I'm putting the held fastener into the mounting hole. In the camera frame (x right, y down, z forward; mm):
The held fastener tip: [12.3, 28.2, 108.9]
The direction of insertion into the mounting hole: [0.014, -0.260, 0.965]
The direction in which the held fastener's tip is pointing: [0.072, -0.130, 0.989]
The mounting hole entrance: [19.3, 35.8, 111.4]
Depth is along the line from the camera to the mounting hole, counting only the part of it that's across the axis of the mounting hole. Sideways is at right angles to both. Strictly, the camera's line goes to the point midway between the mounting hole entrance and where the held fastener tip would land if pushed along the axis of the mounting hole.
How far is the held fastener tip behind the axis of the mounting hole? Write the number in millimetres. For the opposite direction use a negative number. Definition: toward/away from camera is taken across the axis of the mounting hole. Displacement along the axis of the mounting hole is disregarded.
-9.3

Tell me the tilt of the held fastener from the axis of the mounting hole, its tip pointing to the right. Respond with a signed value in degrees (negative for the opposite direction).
+2

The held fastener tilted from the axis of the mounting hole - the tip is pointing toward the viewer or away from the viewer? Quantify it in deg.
Away, 8°

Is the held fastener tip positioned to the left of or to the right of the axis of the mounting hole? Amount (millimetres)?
Left, 4.9 mm
